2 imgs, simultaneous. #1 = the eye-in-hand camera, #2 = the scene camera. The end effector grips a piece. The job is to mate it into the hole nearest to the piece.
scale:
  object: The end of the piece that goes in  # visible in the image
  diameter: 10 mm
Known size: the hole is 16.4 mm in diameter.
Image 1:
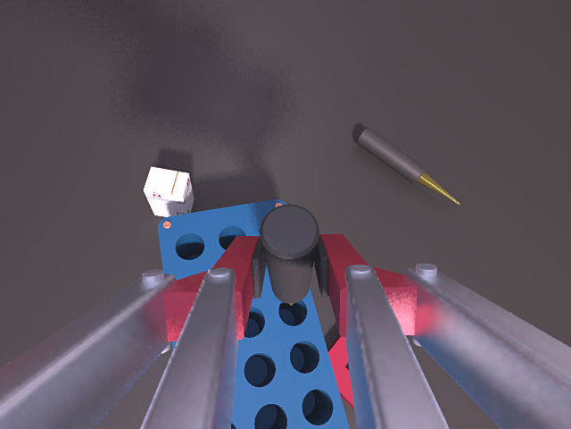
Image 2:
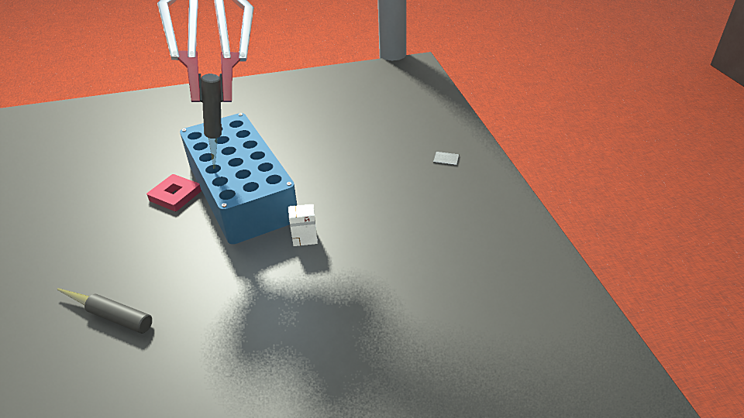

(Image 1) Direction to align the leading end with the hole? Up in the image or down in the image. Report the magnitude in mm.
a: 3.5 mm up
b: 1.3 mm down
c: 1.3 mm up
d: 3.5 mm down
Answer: d

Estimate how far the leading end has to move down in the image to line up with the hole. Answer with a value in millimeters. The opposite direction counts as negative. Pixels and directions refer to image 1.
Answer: 3.5

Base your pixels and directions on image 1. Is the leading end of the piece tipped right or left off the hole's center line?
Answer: right

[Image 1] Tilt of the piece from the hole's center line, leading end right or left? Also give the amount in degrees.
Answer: right, 9.6°

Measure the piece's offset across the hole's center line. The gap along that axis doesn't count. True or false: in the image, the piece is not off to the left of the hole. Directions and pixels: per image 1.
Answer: False

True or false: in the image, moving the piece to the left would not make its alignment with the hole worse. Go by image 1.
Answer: False

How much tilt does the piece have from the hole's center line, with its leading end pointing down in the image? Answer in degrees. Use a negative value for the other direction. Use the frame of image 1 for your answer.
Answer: 0.8
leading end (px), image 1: (291, 303)
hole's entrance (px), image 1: (293, 311)
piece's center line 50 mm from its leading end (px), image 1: (290, 279)
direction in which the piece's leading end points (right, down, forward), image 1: [0.00, 0.43, 0.90]
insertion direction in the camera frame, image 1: [-0.17, 0.41, 0.90]
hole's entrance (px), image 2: (213, 169)
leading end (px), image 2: (214, 168)
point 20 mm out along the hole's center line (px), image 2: (209, 153)
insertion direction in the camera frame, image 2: [0.02, 0.76, 0.65]
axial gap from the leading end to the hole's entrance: 3.5 mm
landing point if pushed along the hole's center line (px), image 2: (214, 170)
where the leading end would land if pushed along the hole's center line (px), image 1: (290, 304)
